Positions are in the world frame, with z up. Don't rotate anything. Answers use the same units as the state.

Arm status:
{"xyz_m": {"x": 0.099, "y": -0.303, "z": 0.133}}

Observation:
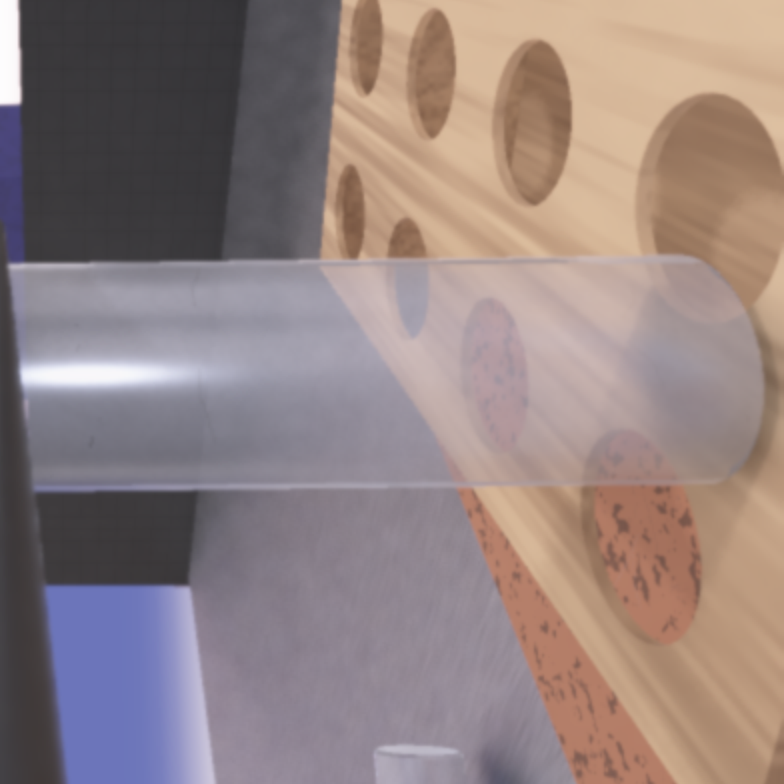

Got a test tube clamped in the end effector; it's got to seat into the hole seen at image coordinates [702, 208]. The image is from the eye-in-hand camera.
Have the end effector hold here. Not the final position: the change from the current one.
{"x": 0.000, "y": 0.000, "z": 0.000}
